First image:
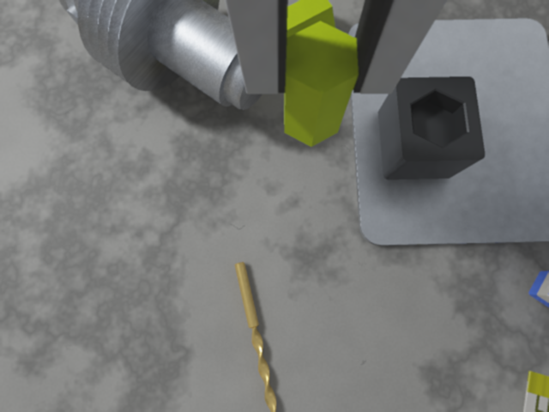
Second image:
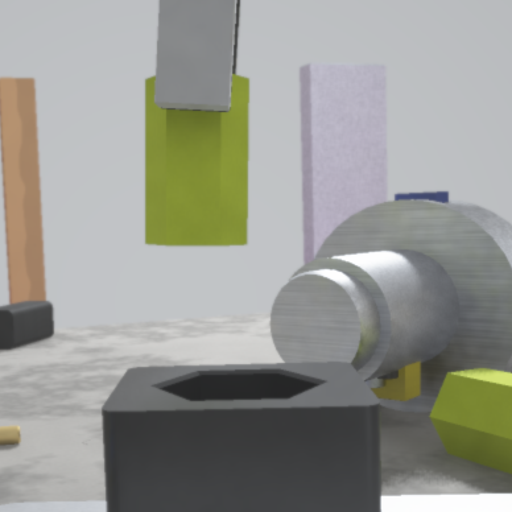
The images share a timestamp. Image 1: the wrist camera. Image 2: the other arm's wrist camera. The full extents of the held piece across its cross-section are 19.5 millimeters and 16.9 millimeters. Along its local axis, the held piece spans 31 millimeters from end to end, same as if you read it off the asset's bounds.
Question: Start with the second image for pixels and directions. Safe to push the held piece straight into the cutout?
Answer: No. Swing the held piece's rear end 2° left, pivoting on its leading end. Move the held piece 6.0 mm right and 49.9 mm closer to the camera. Then push it straight in.
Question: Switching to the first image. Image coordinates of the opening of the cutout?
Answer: (439, 117)
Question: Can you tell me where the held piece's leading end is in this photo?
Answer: (310, 118)
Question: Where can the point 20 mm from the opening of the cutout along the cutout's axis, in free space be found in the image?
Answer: (467, 89)
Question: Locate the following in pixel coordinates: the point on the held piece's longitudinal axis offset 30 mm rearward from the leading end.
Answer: (320, 58)
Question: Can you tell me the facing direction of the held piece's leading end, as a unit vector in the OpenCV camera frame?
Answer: [0.01, 0.23, 0.97]
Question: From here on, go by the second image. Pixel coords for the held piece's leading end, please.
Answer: (196, 244)
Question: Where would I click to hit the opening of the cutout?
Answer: (238, 383)
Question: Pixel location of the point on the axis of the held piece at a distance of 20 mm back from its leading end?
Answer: (196, 138)
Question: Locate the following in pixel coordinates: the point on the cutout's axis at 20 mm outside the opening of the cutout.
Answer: (234, 234)
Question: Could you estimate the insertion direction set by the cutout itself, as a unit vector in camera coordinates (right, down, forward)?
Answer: [0.04, 0.99, 0.10]
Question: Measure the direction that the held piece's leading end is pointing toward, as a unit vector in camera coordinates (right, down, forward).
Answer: [0.00, 1.00, 0.10]
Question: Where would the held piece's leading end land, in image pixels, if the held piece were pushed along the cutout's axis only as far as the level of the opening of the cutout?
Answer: (199, 334)
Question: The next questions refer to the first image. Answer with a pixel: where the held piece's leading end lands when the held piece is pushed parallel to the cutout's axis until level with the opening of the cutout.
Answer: (306, 139)
